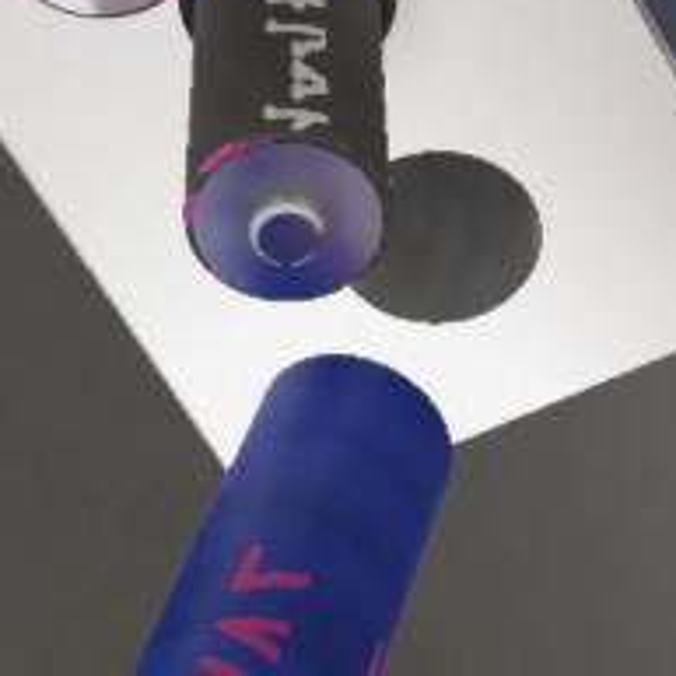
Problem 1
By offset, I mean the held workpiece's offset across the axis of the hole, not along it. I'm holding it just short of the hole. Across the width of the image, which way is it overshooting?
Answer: To the left.
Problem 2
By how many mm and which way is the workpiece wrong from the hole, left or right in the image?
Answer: 5.1 mm left
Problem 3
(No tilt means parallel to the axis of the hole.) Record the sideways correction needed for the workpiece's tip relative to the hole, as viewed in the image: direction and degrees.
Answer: Left, 16.0°
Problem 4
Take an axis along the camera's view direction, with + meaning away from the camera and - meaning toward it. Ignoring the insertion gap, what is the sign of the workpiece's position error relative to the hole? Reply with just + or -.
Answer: -
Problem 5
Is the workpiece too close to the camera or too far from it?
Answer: Too close
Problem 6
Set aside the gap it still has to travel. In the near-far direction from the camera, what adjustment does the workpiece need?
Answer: Move it farther from the camera.
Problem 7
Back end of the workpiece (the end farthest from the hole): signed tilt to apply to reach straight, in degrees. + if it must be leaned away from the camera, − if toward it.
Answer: 2.1°
